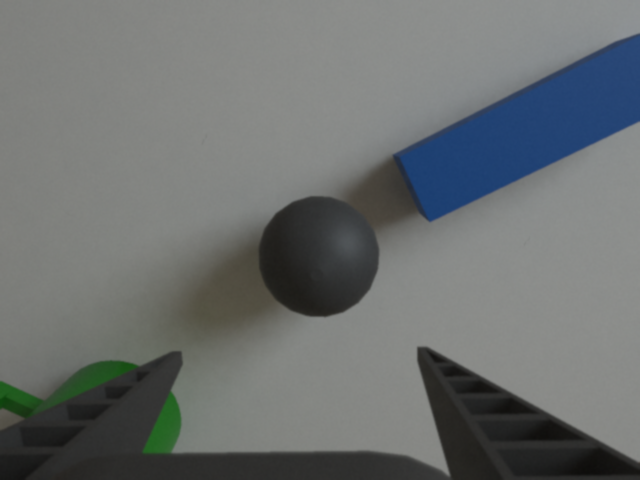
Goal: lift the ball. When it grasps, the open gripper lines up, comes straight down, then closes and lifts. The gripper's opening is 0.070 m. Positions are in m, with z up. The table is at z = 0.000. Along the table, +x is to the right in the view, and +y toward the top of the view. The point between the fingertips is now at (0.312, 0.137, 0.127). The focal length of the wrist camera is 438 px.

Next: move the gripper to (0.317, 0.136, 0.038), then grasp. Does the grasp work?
Yes
